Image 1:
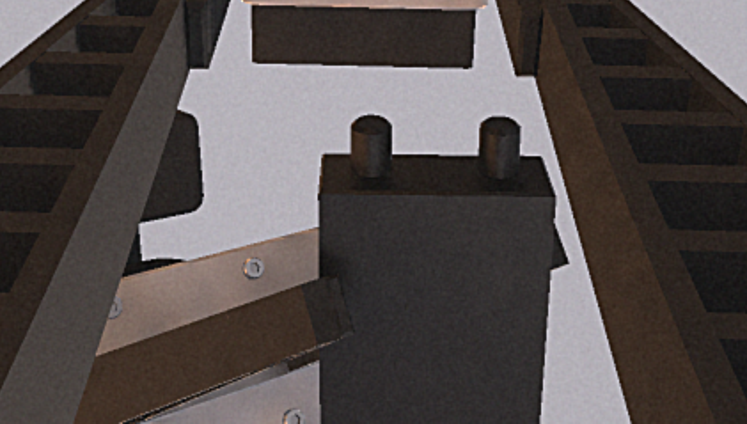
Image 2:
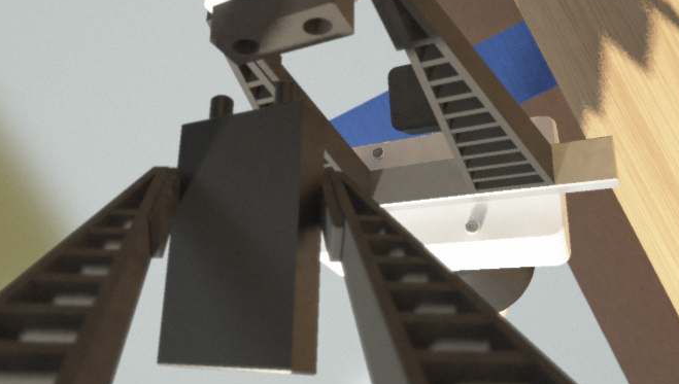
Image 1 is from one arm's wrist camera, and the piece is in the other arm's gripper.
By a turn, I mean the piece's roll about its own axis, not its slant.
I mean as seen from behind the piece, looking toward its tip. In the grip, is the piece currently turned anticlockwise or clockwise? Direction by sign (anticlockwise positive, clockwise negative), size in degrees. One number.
+31
